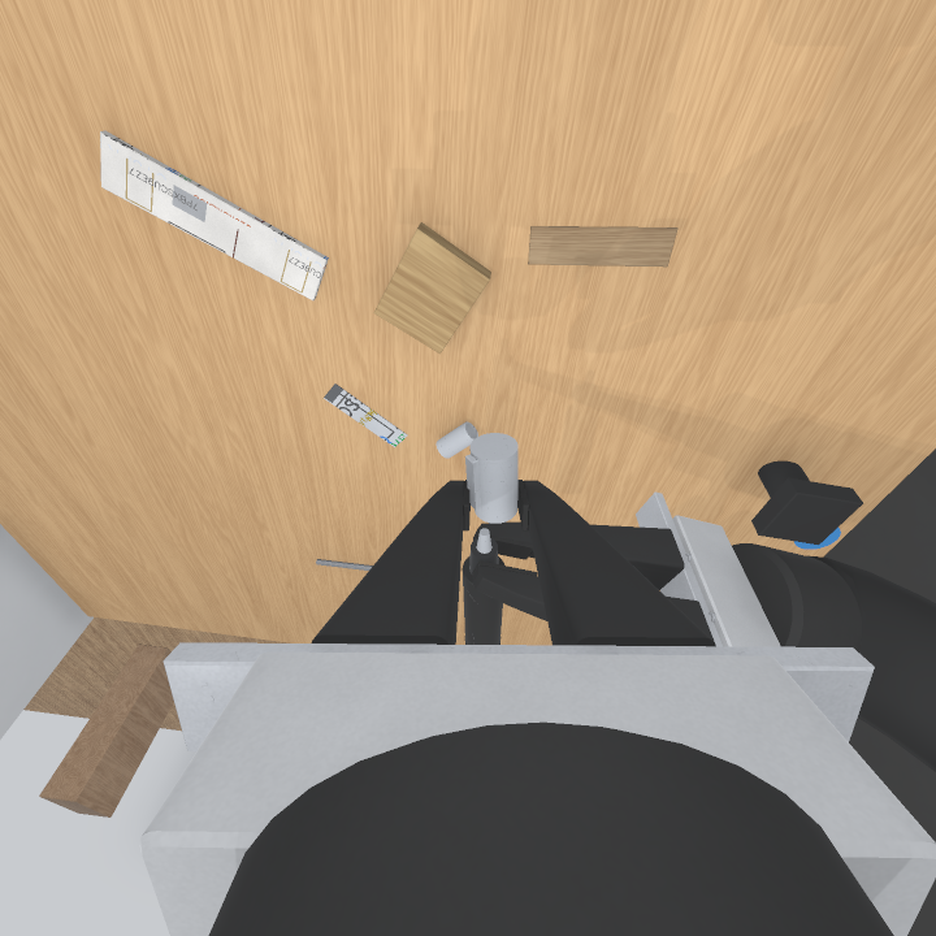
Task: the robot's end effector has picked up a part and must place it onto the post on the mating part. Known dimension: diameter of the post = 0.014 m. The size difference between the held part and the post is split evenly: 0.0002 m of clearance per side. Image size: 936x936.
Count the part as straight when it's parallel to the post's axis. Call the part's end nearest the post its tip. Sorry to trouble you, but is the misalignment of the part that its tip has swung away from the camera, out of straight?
No

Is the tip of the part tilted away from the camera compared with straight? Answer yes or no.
no

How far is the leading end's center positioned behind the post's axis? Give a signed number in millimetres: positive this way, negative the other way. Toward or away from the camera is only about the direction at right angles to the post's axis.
2.5

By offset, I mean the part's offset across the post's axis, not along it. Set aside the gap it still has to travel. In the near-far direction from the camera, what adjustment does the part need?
Move it nearer the camera.

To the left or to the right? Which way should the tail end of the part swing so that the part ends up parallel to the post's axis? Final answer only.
Right

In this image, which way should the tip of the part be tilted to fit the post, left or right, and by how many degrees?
Left, 3 degrees
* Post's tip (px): [484, 531]
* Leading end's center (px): [496, 508]
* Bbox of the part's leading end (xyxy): [474, 494, 517, 523]
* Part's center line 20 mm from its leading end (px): [494, 471]
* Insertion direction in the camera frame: [0.01, 0.72, 0.70]
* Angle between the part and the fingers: 71°
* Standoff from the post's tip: 12.8 mm
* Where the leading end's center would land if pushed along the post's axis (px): [495, 527]
